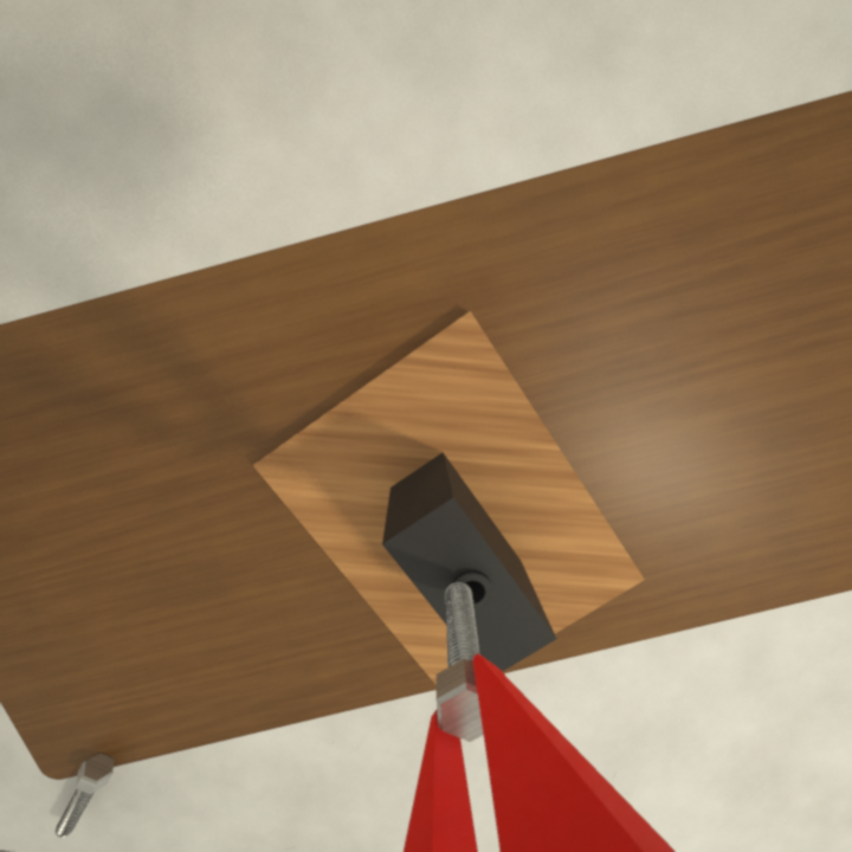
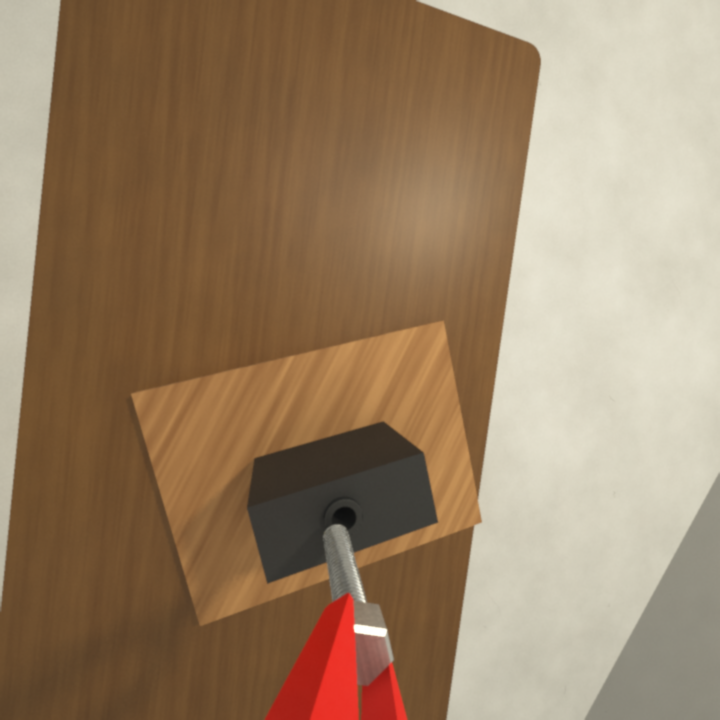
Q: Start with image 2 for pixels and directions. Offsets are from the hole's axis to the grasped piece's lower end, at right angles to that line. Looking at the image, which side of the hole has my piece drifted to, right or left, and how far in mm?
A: Left, 5 mm
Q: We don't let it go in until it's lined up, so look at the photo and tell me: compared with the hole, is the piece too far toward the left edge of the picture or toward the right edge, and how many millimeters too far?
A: Toward the left edge, 5 mm
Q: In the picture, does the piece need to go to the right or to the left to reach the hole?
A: It needs to go to the right.
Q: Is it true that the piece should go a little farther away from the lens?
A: No
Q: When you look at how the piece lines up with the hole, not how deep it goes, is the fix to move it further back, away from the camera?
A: No
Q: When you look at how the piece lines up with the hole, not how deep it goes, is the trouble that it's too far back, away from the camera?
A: Yes
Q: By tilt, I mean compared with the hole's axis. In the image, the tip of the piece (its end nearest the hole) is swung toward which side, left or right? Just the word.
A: right
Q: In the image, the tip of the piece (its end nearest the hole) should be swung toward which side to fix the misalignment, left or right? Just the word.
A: left
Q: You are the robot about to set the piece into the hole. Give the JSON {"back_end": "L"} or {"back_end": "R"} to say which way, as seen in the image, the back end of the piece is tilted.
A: {"back_end": "L"}
